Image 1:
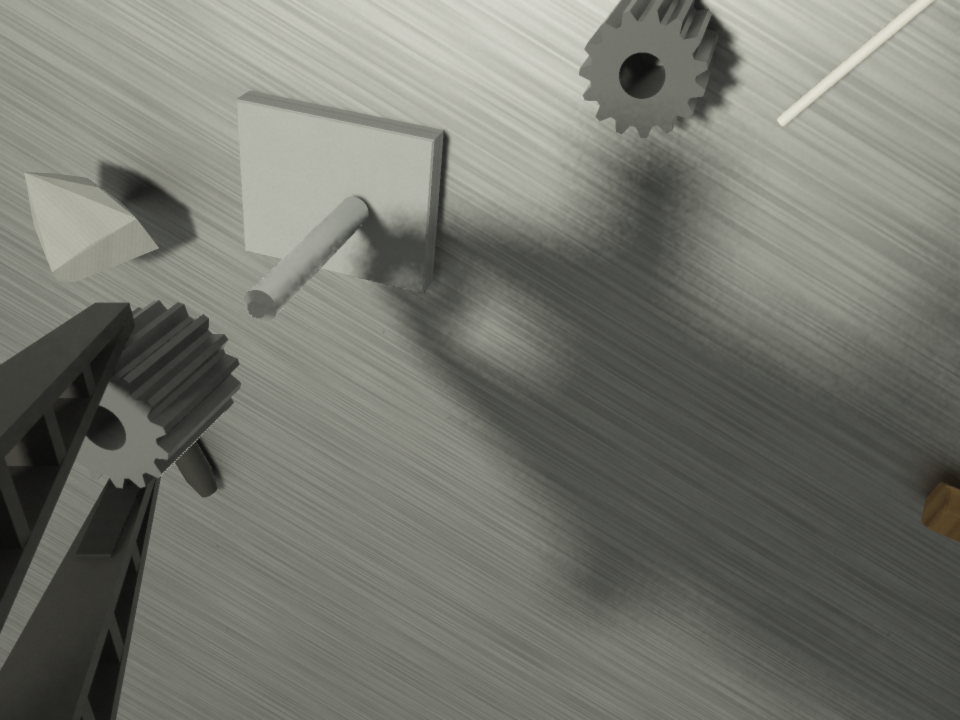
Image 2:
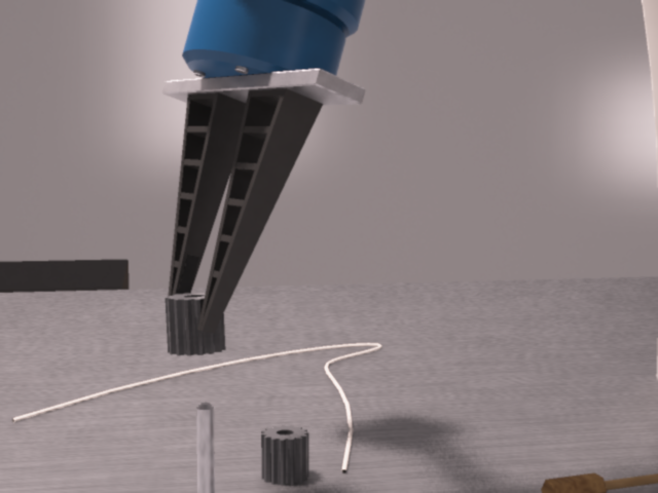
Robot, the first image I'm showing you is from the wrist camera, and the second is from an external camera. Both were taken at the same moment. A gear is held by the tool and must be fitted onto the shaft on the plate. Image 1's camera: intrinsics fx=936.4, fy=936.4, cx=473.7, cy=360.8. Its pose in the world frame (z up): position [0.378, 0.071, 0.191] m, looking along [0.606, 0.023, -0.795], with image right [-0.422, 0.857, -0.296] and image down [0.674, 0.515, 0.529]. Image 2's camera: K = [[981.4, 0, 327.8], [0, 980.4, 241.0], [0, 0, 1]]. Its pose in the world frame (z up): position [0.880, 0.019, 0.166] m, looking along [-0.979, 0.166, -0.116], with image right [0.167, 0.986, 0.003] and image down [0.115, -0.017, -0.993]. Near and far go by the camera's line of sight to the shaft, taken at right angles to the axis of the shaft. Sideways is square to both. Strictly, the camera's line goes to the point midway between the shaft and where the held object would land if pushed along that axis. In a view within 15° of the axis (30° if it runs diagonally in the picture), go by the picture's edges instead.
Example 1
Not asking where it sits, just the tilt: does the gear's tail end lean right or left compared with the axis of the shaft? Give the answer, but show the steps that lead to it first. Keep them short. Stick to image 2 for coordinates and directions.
Leading end at [197, 350]
20 mm back along its center line: [194, 300]
If it were straight, that would be at [196, 300]
The difference has a component of 1.8 px left
At about 2.57 px/mm, that's 1.8 / 2.57 = 0.7 mm
Its tail end leans asin(0.7 / 20) = 2° that way, so its leading end points right
Final answer: left
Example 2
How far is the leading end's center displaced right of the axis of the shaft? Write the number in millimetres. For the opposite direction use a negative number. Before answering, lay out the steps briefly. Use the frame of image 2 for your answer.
Leading end at [197, 350], shaft at [205, 403]
Gap along the axis ≈ 21.5 mm
Pushed straight on, it lands at [197, 403]
Its miss has a component of 7.5 px left
Scale that way ≈ 2.54 px/mm
Offset = 7.5 / 2.54 = 3.0 mm
Final answer: -3.0
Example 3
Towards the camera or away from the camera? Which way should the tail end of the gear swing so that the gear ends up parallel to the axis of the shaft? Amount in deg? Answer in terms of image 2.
3° towards
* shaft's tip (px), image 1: [256, 309]
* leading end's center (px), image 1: [181, 360]
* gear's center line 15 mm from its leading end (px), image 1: [129, 405]
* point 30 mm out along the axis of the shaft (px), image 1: [168, 397]
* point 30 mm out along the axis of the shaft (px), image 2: [204, 329]
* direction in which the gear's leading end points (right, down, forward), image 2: [0.04, 1.00, 0.07]
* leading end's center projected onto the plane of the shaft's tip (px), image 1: [243, 300]
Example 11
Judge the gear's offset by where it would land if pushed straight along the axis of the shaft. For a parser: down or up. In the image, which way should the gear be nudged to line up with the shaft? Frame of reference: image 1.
down
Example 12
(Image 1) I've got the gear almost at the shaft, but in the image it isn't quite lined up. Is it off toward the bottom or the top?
top
